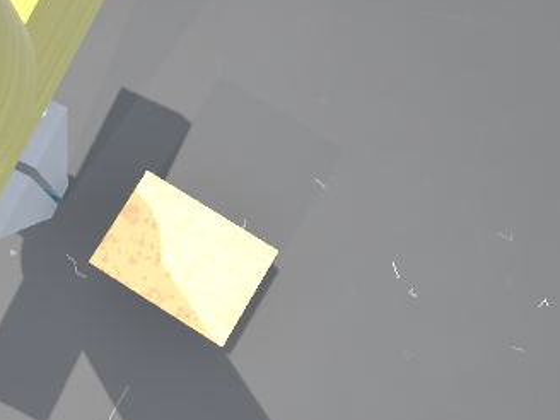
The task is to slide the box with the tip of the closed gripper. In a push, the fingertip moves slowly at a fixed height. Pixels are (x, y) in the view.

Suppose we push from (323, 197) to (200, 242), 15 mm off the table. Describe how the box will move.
It slides along with almost no turn.
